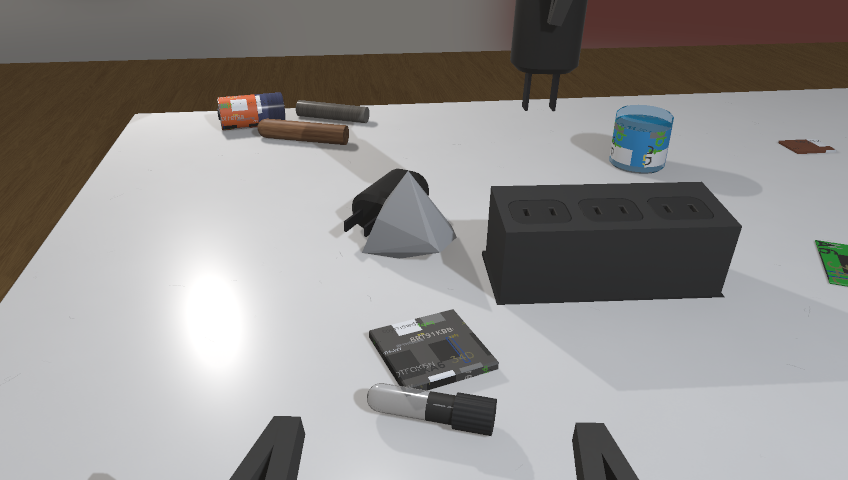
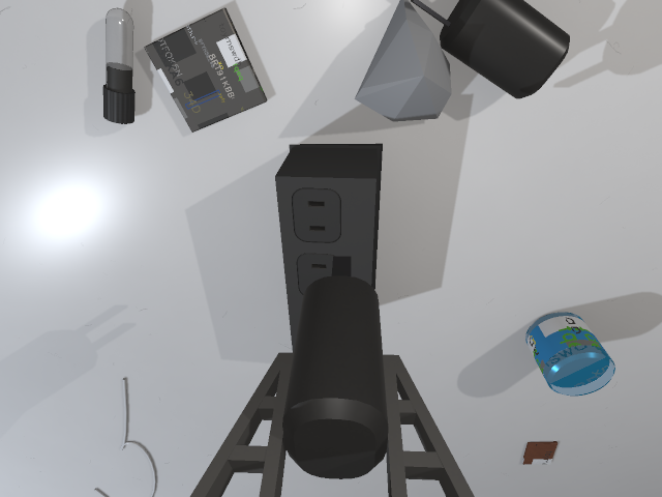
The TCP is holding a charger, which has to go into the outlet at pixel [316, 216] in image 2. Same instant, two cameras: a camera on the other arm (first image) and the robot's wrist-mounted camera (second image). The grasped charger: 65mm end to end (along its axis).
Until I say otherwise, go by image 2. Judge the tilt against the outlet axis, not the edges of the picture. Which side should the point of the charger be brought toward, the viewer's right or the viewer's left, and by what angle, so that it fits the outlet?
The viewer's right, 3.5°
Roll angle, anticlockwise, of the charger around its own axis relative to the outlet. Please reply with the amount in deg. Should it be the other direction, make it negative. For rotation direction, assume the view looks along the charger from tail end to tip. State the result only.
0.3
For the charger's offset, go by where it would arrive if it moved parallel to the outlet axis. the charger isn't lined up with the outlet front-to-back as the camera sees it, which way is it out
forward, toward the camera
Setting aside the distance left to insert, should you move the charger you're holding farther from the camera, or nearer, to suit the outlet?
Farther
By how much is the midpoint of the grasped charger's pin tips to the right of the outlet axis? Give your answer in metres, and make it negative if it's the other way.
0.0148
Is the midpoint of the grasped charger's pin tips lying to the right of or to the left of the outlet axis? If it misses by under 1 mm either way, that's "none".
Right
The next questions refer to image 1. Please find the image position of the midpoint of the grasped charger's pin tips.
[538, 109]
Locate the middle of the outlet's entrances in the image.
[539, 211]
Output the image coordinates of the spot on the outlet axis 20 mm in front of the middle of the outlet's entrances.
[544, 173]
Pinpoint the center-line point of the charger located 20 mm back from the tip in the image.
[543, 65]
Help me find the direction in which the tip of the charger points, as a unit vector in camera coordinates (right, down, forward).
[-0.03, 0.87, 0.49]
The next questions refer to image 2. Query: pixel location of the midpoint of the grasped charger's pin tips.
[342, 271]
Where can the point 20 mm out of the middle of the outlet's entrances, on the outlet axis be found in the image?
[310, 238]
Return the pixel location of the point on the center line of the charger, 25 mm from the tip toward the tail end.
[340, 321]
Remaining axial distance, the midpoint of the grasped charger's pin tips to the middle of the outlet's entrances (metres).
0.0452 m
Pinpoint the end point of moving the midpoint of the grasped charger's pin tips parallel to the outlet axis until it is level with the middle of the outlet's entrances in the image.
[350, 213]
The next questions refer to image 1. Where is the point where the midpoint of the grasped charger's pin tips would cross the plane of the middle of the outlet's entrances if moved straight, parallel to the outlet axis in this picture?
[528, 195]
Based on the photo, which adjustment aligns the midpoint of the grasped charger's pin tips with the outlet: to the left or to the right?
Right
